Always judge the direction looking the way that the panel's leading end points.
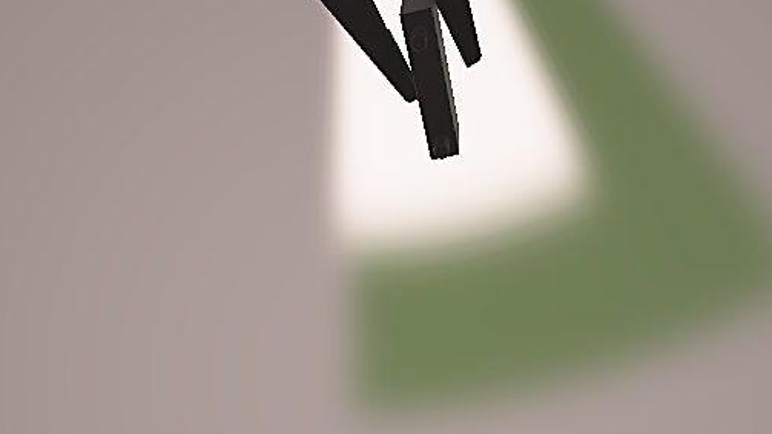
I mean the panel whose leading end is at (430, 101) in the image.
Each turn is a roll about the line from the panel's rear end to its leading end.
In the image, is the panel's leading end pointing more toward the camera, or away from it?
Toward

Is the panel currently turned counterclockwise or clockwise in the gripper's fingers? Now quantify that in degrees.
Counterclockwise, 19 degrees
